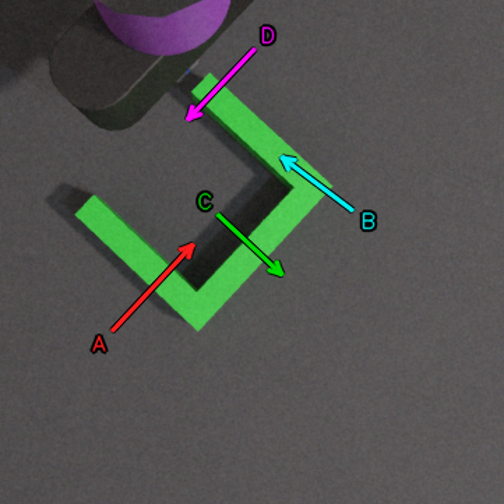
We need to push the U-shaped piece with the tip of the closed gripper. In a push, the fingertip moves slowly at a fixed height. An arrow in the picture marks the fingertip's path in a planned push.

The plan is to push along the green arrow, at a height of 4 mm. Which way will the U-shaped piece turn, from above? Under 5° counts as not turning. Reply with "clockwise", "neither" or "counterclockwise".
neither
